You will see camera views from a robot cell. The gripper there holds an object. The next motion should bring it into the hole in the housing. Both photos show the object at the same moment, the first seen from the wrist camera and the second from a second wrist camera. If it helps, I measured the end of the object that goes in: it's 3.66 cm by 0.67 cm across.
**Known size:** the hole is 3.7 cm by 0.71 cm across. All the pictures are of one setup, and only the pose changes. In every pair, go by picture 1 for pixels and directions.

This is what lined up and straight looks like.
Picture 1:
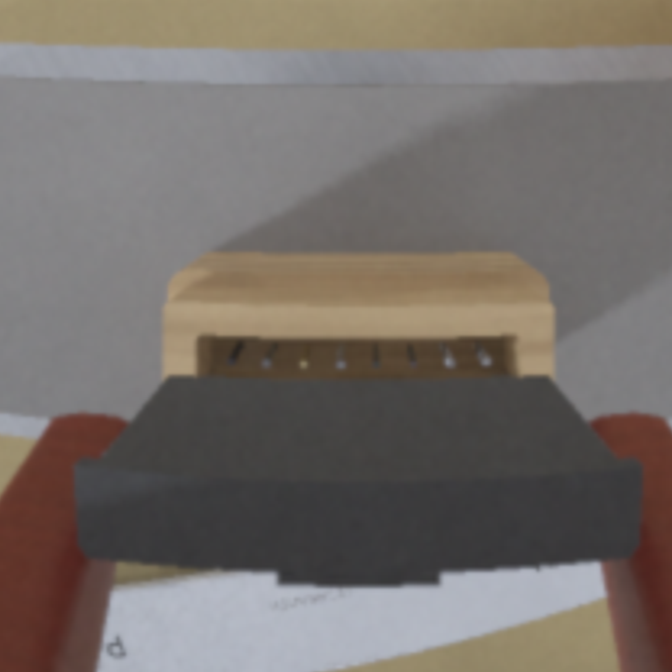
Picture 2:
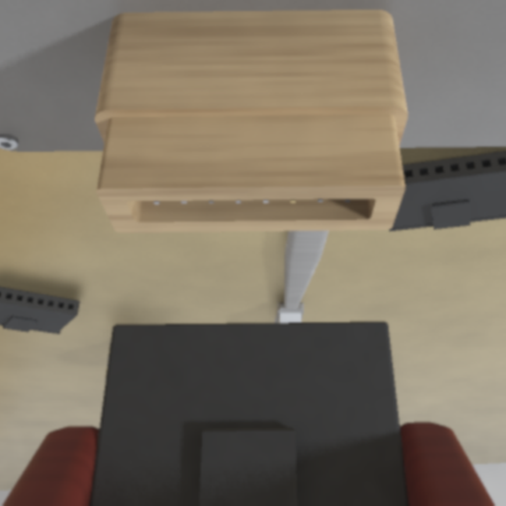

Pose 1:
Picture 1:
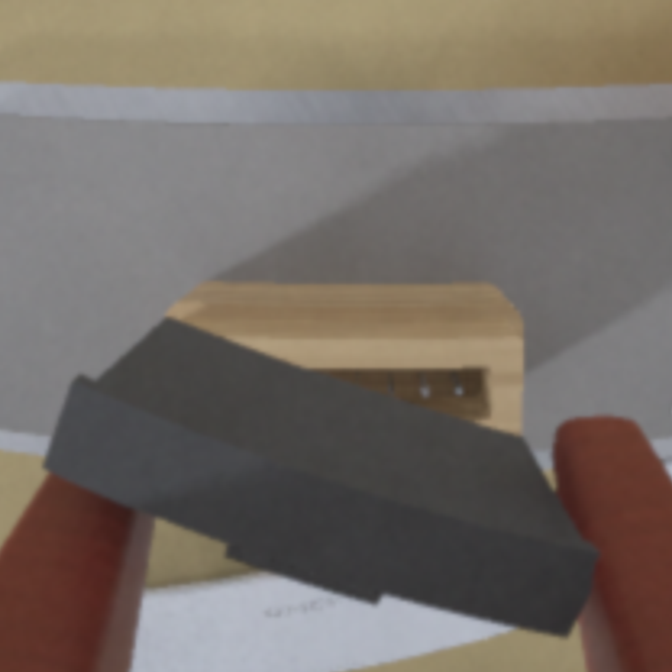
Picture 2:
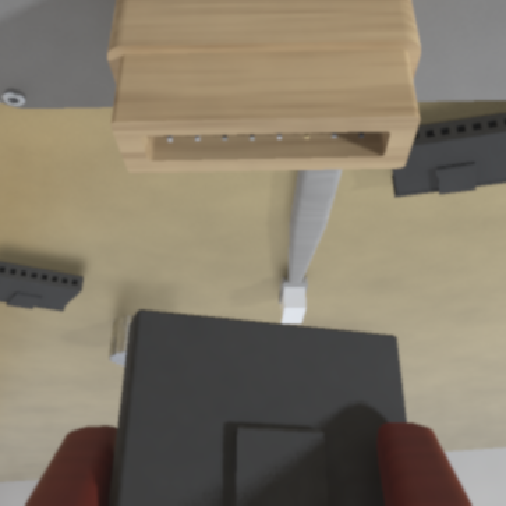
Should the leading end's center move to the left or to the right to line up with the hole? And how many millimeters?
0 mm
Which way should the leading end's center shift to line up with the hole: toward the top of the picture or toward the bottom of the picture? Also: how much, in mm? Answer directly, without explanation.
6 mm down
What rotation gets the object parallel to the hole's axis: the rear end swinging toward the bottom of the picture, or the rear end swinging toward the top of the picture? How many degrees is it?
0°
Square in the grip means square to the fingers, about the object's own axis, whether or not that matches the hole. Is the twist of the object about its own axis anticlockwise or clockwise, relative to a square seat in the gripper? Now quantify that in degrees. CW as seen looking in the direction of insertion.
20° clockwise
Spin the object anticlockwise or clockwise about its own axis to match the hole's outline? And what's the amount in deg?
20° anticlockwise

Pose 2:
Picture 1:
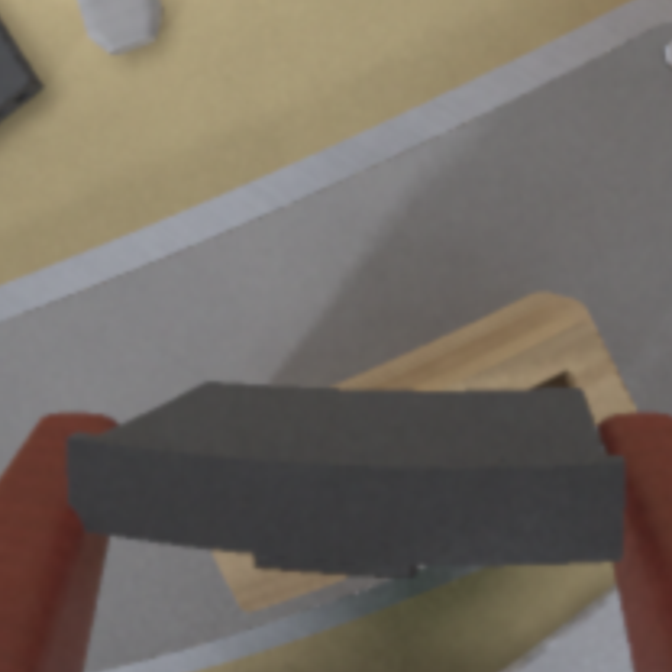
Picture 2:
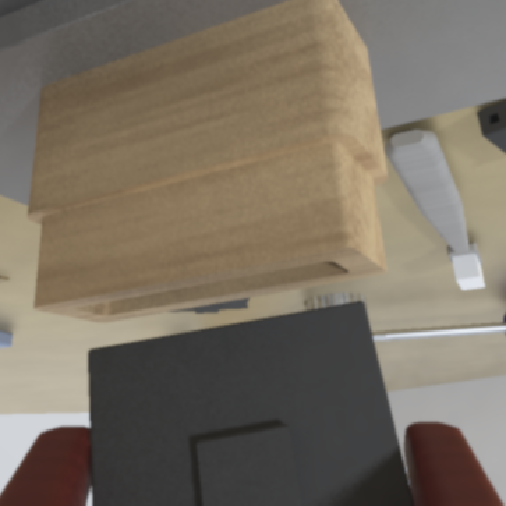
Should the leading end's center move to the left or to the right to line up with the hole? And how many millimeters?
2 mm right
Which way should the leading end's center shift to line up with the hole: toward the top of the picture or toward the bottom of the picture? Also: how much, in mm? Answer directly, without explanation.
7 mm down
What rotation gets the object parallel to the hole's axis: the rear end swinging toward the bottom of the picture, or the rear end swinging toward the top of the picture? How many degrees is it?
3° up
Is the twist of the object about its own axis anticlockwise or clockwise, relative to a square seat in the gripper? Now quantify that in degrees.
0°
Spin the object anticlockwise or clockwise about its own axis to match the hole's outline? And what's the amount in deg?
25° anticlockwise

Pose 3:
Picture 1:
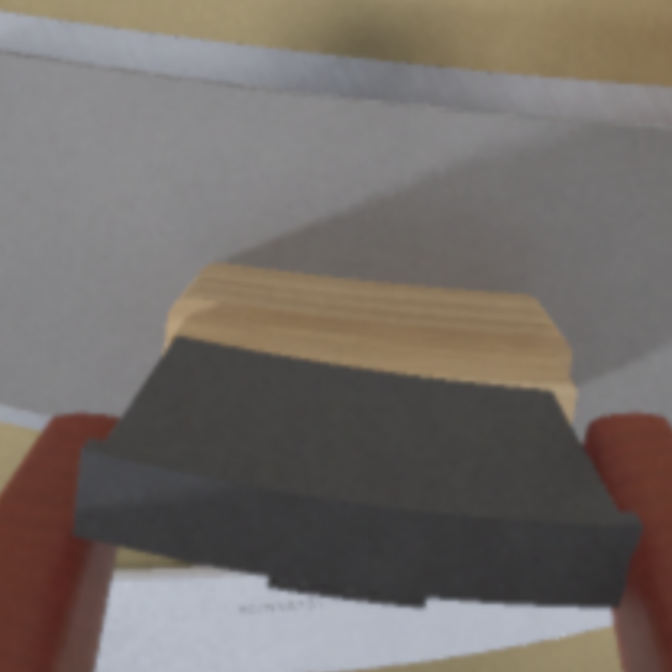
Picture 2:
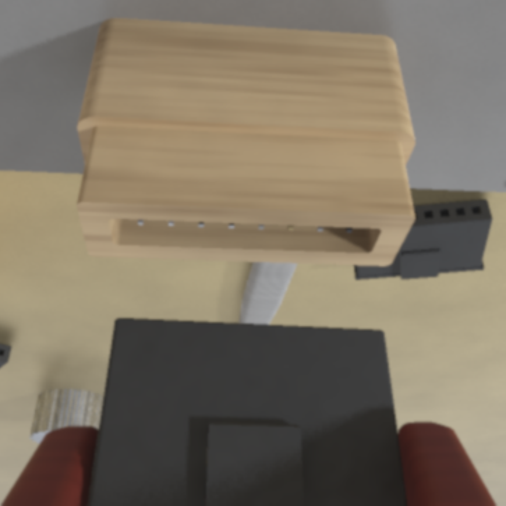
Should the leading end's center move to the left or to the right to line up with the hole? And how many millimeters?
0 mm
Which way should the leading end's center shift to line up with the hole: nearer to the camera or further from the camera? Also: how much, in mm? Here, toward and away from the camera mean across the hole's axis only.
8 mm further
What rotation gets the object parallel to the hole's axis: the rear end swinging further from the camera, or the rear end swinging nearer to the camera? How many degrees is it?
1° nearer
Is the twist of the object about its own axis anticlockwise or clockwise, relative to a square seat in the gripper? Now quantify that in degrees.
9° clockwise
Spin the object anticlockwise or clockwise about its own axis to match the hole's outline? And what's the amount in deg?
3° anticlockwise

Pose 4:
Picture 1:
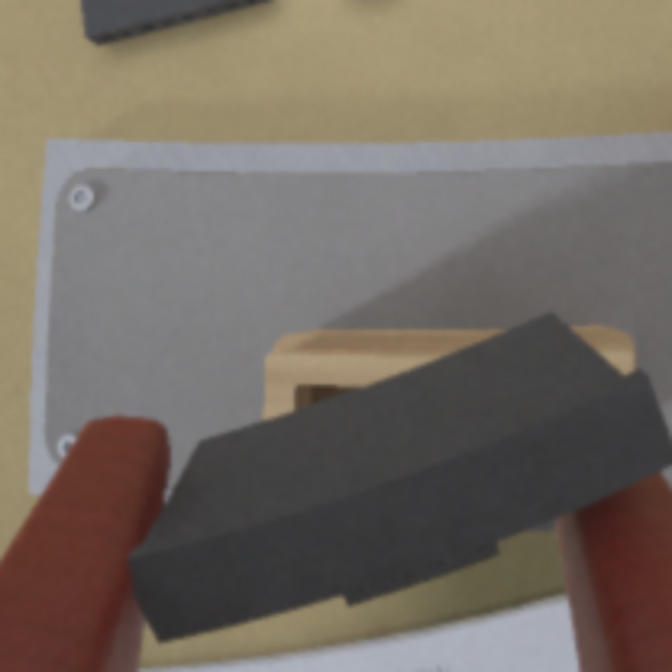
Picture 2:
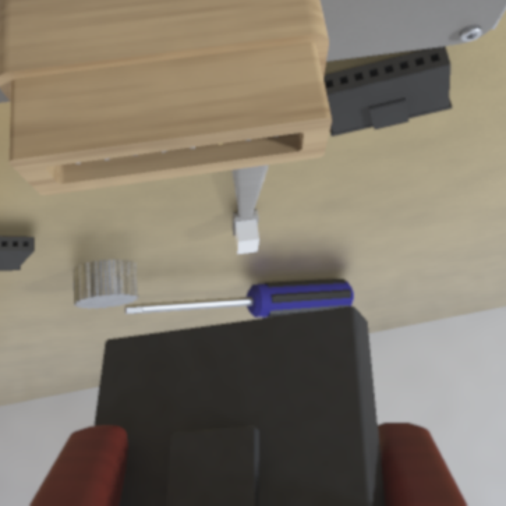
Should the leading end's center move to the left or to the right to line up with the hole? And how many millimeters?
4 mm right
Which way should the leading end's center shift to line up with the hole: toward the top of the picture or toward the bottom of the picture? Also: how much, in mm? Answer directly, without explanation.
3 mm down
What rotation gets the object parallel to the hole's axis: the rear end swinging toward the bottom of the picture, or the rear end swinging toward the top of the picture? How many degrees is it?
10° up
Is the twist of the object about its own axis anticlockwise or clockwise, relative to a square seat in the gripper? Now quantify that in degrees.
21° anticlockwise
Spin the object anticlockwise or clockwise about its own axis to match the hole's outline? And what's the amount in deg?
21° clockwise
